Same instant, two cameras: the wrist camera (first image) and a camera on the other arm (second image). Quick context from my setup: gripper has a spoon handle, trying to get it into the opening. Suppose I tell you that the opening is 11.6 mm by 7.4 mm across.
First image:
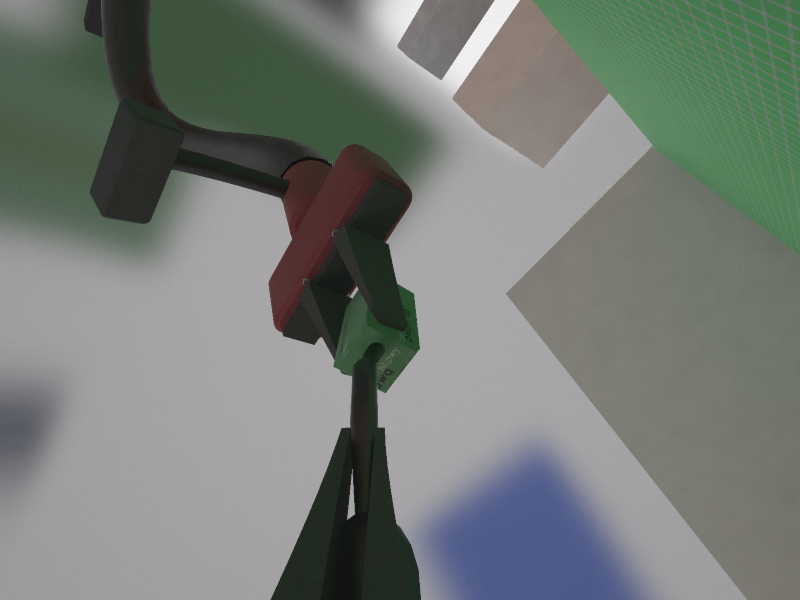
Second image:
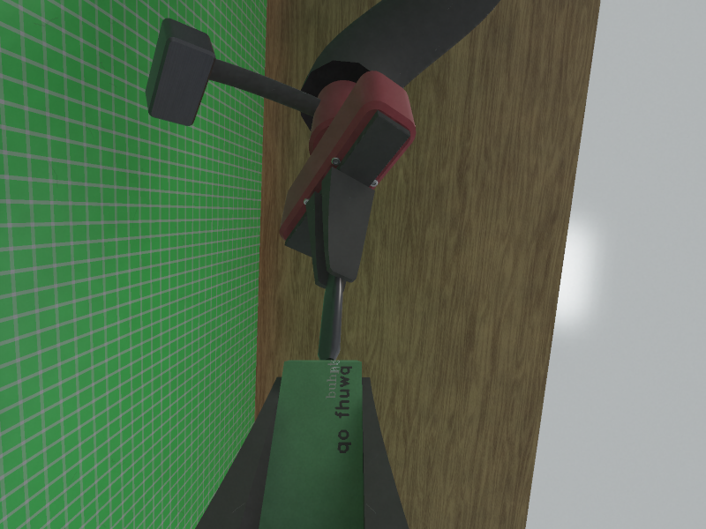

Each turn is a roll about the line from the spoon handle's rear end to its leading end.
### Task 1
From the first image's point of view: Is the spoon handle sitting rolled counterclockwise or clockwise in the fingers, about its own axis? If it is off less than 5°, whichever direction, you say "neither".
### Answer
counterclockwise
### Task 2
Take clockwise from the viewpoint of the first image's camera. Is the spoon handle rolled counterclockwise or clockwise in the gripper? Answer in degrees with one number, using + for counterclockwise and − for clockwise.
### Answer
+13.5
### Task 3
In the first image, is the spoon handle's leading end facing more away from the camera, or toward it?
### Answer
away
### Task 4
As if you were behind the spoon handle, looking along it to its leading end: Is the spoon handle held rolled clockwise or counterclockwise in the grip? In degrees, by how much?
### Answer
13.5° counterclockwise
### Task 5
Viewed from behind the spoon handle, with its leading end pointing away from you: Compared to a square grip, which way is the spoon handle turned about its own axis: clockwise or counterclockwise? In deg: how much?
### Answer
13.5° counterclockwise
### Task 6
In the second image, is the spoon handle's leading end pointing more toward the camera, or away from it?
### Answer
toward
